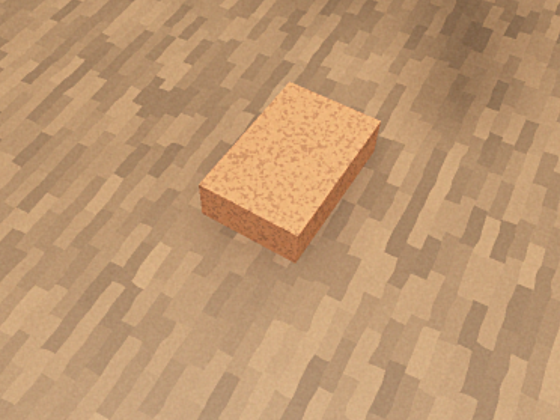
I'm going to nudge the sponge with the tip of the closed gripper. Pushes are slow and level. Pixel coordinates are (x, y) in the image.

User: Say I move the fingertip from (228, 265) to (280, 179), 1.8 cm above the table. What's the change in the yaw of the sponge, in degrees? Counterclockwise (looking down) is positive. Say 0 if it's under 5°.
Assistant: 0
